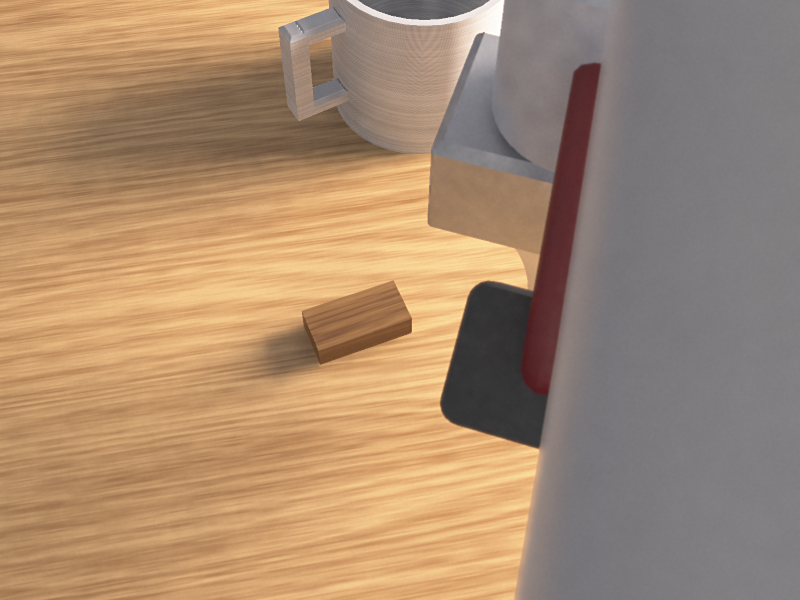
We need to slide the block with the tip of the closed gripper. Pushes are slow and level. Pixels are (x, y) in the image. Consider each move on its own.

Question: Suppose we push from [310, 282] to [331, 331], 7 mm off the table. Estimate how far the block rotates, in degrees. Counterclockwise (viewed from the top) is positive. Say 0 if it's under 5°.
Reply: 38

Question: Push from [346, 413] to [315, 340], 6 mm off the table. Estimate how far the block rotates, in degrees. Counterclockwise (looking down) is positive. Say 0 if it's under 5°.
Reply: -28

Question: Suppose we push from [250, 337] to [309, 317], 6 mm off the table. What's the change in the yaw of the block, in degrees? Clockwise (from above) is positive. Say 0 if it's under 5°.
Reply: 12

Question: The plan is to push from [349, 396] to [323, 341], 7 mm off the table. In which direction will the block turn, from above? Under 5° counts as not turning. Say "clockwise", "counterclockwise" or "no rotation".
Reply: clockwise

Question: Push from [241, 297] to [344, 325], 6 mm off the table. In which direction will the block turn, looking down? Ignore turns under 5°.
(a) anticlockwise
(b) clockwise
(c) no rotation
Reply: a

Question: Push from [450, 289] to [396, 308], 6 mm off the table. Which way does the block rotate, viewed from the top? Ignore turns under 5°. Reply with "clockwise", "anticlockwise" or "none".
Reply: none

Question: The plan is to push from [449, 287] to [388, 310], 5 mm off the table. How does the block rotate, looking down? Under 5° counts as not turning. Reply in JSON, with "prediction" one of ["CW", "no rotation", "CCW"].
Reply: {"prediction": "no rotation"}

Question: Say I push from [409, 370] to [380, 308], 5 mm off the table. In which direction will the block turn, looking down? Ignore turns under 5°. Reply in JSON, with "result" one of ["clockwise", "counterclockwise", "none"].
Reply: {"result": "counterclockwise"}

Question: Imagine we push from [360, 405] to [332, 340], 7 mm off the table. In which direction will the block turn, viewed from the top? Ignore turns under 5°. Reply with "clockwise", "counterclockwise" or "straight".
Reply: clockwise

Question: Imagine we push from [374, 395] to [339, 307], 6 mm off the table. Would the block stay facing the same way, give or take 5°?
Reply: No.

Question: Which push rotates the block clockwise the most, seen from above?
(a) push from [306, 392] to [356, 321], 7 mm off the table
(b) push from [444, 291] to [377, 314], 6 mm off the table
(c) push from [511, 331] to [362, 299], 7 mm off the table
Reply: (a)
